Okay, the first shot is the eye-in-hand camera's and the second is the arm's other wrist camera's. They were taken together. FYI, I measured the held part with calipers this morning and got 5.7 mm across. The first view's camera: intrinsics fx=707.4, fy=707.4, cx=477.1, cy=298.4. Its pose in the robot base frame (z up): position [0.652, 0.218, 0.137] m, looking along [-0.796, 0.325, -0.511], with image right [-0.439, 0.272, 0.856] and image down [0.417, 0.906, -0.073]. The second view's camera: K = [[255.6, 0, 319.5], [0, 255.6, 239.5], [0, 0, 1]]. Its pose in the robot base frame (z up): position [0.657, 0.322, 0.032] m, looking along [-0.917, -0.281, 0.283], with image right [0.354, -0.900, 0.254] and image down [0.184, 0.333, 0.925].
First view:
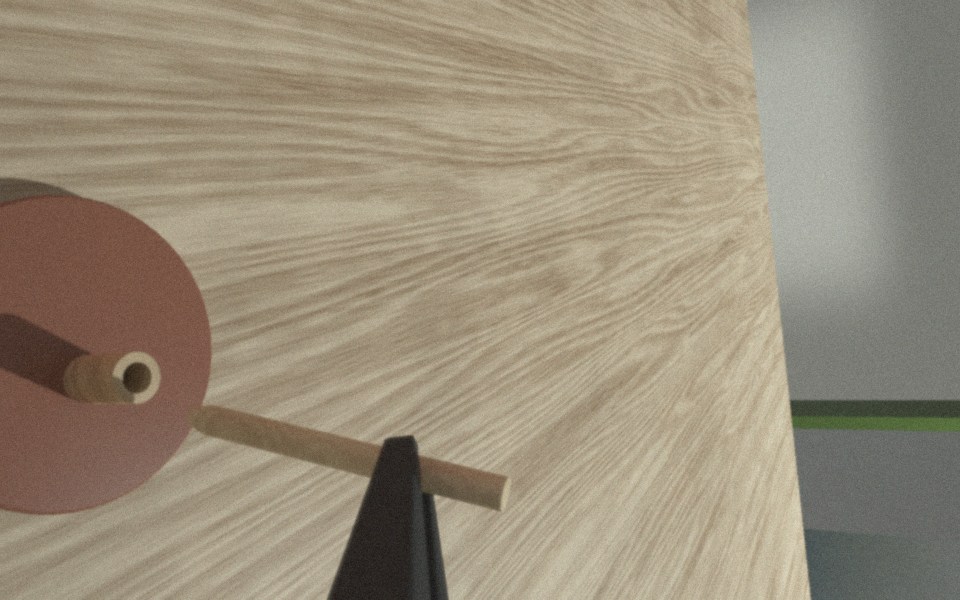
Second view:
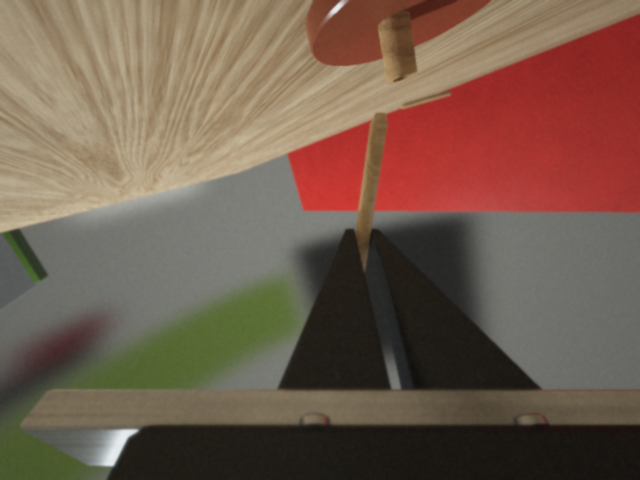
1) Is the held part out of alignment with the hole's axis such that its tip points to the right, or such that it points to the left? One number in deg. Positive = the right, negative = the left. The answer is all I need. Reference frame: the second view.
19.2
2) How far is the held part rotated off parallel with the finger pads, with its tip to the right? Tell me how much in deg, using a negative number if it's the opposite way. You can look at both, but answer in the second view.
5.3
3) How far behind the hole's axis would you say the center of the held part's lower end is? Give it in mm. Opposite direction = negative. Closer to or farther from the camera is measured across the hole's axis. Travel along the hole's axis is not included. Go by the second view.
-4.5
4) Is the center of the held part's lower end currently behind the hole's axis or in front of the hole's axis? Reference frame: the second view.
In front
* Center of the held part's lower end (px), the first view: [193, 416]
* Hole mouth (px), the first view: [137, 377]
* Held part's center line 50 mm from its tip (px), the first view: [443, 478]
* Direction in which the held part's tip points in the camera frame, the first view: [-0.95, -0.16, 0.28]
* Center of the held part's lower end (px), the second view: [380, 113]
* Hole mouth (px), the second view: [402, 78]
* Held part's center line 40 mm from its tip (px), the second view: [363, 229]
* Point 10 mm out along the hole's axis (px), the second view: [406, 110]
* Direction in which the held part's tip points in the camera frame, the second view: [0.09, -0.95, -0.29]
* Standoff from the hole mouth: 8.8 mm
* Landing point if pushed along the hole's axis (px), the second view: [375, 84]
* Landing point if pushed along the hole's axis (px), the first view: [164, 415]
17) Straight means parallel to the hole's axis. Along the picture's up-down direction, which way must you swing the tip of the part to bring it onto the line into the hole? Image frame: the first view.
Downward
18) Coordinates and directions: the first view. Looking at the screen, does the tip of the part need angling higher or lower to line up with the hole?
Lower
